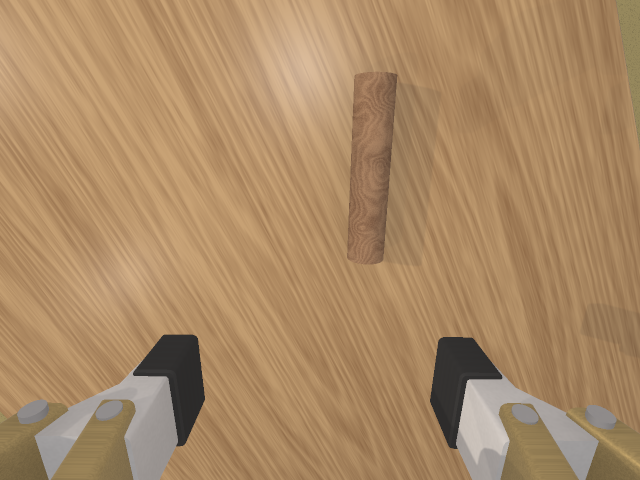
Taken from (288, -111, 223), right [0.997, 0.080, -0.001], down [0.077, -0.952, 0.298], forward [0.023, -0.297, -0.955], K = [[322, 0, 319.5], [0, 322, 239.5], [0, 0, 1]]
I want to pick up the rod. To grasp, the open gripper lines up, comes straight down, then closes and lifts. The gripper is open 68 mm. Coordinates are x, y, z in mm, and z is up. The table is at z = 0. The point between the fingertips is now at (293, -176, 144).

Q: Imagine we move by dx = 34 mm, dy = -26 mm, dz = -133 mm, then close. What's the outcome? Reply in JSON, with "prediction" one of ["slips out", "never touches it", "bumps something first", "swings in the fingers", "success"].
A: {"prediction": "never touches it"}
